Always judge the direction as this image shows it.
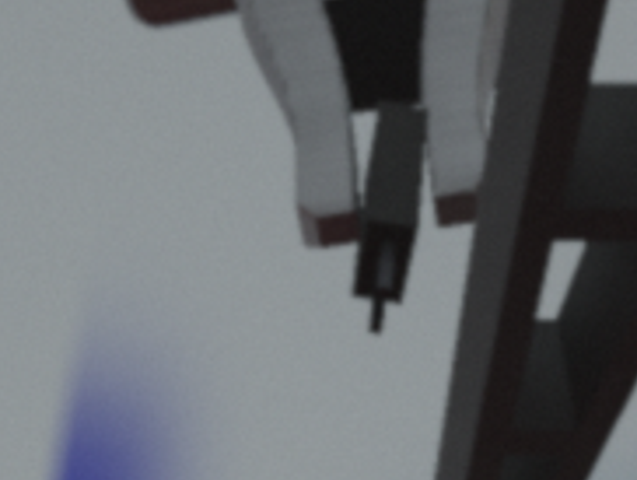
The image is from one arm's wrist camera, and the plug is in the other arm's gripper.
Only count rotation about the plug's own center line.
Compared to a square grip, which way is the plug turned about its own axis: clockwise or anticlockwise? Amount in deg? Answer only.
18.1° clockwise
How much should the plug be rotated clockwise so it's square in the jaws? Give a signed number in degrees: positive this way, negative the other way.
-18.1
